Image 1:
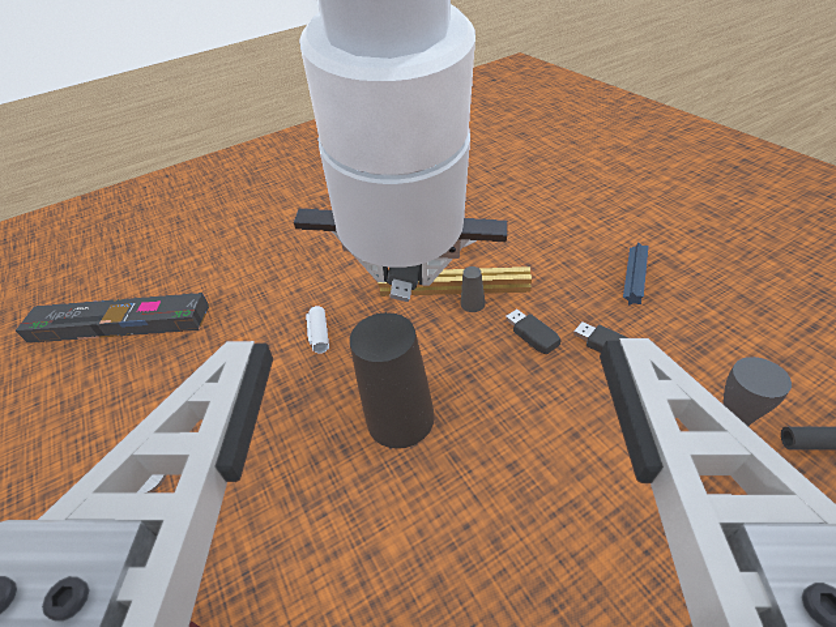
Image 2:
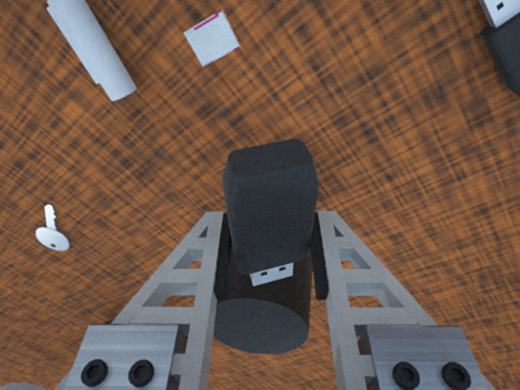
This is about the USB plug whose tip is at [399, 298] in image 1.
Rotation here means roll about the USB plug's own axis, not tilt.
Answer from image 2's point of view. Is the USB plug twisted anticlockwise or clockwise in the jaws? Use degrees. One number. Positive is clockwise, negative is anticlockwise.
-16

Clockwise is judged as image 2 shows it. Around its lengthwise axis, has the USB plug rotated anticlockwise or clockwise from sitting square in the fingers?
anticlockwise

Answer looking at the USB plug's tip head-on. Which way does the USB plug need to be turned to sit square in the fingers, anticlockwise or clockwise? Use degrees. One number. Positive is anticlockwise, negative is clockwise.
16
